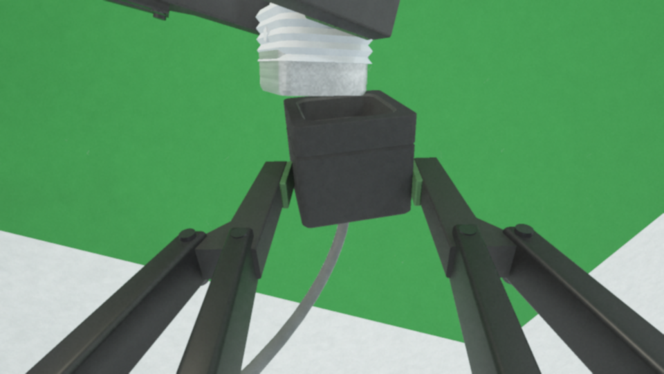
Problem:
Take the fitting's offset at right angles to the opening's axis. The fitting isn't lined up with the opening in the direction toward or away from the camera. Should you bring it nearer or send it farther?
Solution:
Farther
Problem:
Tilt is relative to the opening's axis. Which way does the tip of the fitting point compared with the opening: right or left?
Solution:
Left
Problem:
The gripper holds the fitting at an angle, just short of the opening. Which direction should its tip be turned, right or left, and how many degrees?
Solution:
Right, 4 degrees
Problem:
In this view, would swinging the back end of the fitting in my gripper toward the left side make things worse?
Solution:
No
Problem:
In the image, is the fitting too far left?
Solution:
Yes
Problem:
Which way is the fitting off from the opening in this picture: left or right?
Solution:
left
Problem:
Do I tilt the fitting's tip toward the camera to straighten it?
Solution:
No.
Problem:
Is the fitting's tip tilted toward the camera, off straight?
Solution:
Yes.
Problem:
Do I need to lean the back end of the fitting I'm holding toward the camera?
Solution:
Yes.
